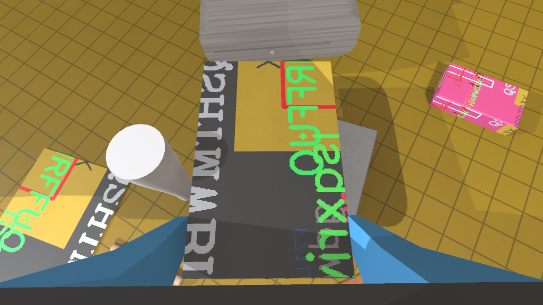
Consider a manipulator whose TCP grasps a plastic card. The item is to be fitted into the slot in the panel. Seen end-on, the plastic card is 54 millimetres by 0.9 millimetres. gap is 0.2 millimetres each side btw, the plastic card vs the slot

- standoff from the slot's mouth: 14 mm
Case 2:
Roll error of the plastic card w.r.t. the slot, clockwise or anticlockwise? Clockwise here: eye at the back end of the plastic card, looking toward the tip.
clockwise
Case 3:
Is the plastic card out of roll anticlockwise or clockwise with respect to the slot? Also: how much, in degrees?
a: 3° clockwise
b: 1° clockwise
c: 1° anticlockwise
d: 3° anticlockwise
a
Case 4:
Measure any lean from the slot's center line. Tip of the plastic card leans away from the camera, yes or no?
Yes
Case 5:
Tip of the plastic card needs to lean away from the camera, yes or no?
No
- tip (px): [267, 61]
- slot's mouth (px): [272, 47]
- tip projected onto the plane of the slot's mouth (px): [266, 35]
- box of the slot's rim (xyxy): [217, 42, 328, 52]
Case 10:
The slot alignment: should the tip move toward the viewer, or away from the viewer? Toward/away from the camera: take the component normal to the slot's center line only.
away
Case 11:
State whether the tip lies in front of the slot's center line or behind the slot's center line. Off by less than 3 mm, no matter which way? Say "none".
in front
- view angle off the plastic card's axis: 49°
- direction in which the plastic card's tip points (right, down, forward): [-0.01, -0.92, 0.40]
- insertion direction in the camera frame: [-0.06, -0.93, 0.36]
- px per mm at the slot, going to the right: 2.1
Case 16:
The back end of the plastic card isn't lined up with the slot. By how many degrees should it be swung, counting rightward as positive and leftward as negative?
+3°
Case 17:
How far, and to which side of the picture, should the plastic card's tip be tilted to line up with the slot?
3° to the left
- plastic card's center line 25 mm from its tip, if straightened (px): [270, 113]
